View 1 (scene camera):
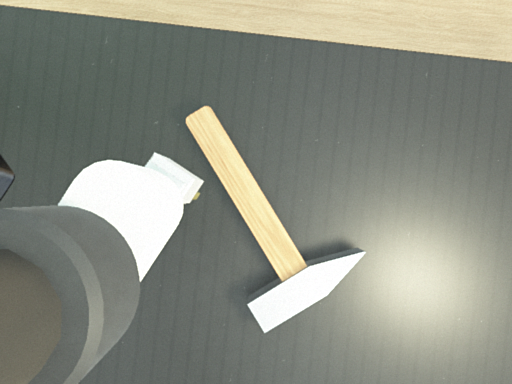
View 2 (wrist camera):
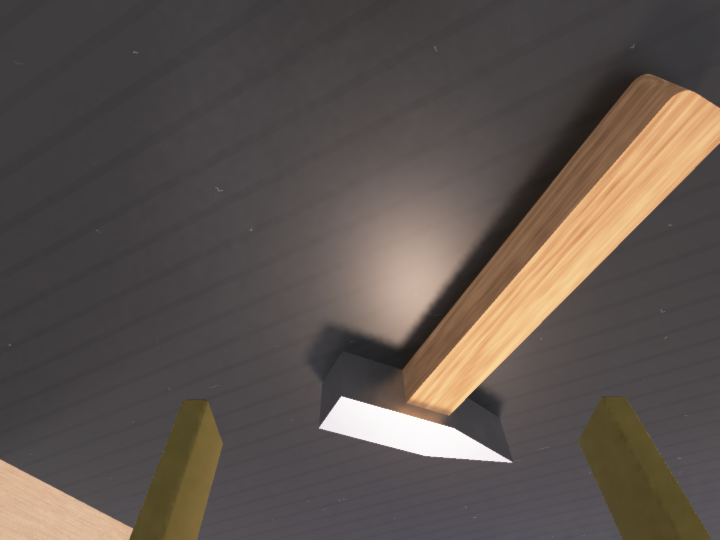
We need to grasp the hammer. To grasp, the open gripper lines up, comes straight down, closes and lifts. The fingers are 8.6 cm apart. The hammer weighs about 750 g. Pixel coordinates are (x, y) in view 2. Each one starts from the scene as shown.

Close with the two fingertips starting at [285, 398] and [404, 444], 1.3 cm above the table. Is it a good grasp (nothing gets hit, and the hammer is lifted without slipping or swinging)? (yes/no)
no

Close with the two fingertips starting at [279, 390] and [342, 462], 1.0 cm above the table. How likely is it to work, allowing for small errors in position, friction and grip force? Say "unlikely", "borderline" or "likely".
unlikely
